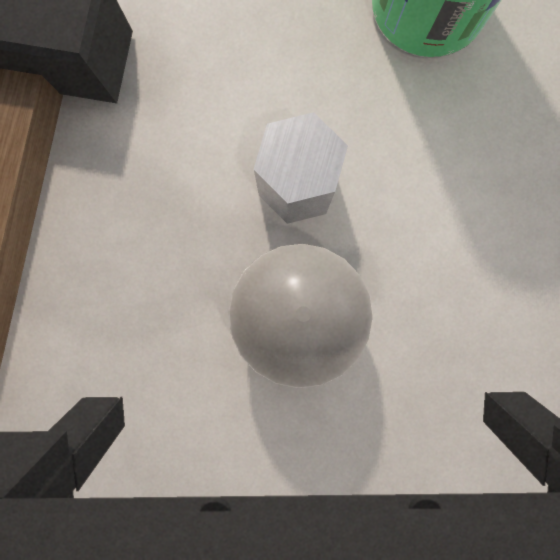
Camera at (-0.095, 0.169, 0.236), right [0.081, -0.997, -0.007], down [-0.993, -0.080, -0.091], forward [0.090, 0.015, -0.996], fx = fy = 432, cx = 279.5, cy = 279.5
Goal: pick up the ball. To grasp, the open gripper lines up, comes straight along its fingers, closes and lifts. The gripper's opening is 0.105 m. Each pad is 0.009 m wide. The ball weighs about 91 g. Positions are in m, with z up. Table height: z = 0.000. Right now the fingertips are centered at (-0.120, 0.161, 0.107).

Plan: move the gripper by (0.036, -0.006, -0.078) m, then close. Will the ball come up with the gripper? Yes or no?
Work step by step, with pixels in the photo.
Open fingertips: (204, 301) and (423, 298)
Their height above the table: 0.029 m
Way in: clear.
The fingers overlap it by 0.039 m from their tips.
Width at the pads: 0.065 m
Once gripped, the pads press on it head-on.
Weight: about 91 g
Center of mass: (300, 314)
The pads can hold that.
Answer: Yes
